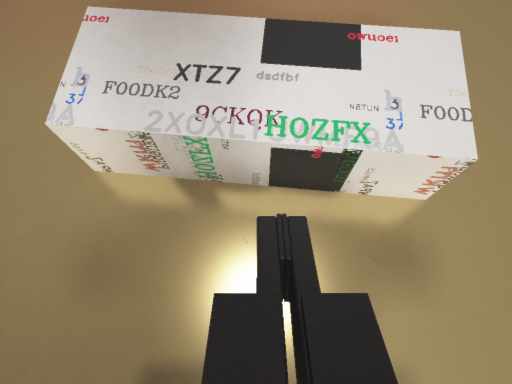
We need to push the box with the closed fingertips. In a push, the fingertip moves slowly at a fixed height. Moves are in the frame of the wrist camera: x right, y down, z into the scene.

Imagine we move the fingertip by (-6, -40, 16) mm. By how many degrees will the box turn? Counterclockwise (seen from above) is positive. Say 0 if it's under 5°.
0
